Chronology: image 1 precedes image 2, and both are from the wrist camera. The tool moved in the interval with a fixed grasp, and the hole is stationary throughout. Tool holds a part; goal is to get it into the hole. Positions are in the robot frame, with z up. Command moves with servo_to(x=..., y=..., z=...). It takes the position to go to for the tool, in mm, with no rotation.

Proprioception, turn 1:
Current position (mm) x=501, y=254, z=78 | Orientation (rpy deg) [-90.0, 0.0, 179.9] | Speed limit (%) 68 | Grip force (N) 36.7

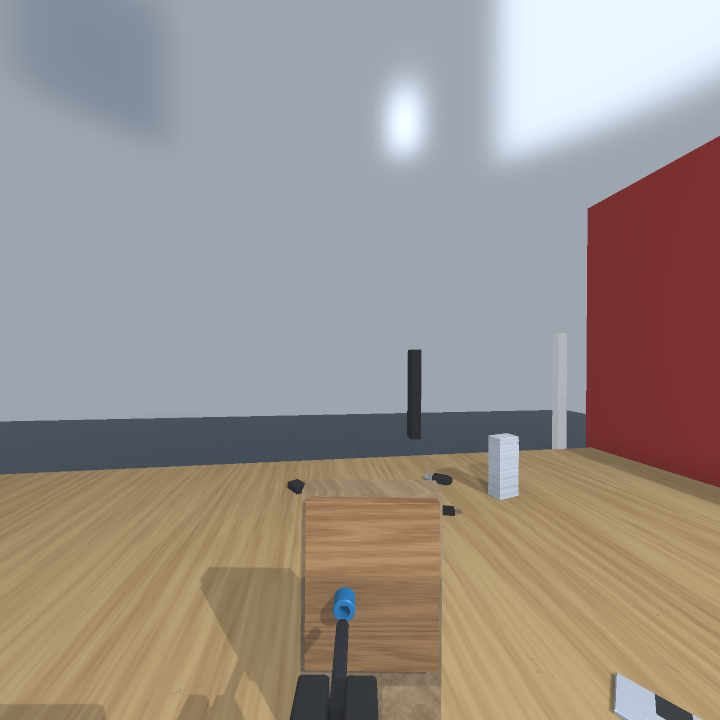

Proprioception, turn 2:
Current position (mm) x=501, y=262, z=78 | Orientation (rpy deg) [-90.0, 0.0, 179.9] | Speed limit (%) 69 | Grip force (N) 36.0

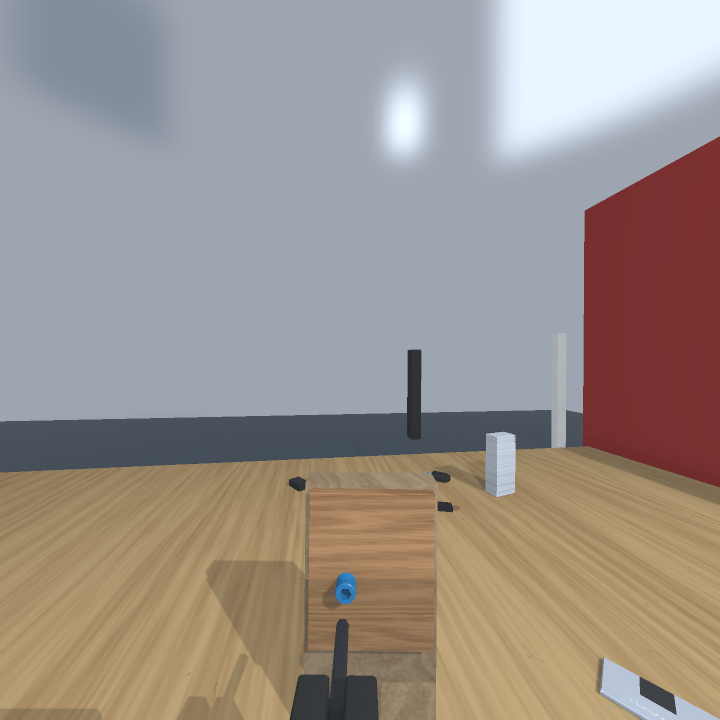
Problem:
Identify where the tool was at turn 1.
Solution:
x=501, y=254, z=78
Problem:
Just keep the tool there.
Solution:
servo_to(x=501, y=262, z=78)
